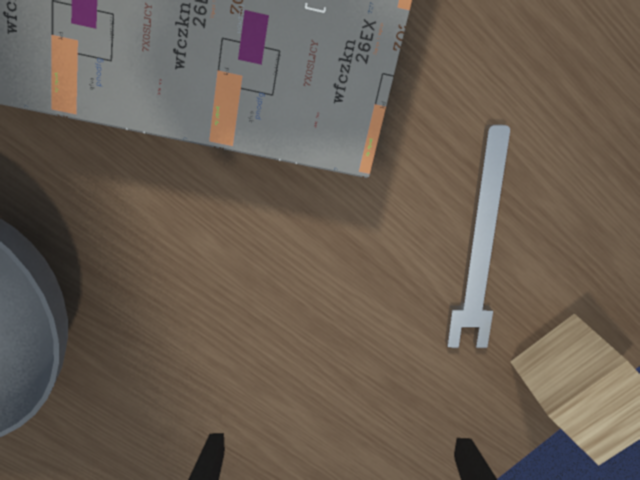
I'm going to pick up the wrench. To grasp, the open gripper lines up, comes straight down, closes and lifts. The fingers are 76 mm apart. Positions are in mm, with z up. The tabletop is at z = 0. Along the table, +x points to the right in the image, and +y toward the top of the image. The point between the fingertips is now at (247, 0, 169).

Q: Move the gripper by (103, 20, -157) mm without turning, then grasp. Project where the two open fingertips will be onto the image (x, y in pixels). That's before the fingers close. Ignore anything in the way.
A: (428, 232) and (543, 235)

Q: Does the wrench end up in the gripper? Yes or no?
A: No
